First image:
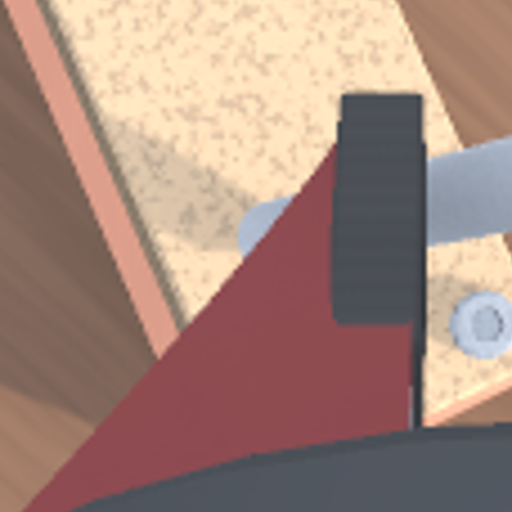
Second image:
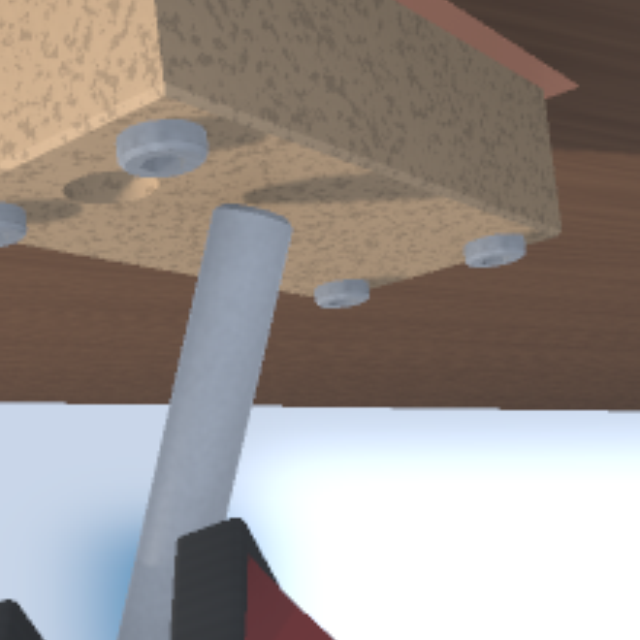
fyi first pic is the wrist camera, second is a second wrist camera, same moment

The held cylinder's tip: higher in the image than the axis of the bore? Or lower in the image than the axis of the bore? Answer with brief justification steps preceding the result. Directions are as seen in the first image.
Tip at (268, 239), bore at (367, 327)
Gap along the axis ≈ 1.7 mm
Pushed straight in, it lands at (266, 240)
Its miss has a component of 85.8 px toward the top of the picture
Scale that way ≈ 10.76 px/mm
Offset = 85.8 / 10.76 = 8.0 mm
Answer: Higher

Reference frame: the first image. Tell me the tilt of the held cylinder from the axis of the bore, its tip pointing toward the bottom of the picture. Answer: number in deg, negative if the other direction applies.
3

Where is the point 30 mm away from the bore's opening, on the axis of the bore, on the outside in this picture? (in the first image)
(434, 320)

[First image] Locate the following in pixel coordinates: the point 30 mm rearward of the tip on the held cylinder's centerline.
(446, 199)

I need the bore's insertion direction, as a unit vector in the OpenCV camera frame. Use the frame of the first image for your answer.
[-0.22, 0.19, 0.96]

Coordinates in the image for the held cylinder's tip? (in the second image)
(254, 213)

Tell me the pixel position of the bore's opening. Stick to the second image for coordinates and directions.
(111, 188)

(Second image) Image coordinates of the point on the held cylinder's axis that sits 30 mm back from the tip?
(176, 556)

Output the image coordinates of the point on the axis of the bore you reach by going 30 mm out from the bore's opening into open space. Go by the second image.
(153, 563)

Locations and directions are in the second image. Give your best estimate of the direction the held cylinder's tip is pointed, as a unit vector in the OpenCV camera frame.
[0.22, -0.97, -0.09]

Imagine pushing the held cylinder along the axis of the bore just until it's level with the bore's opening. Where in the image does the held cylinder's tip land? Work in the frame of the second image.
(252, 193)
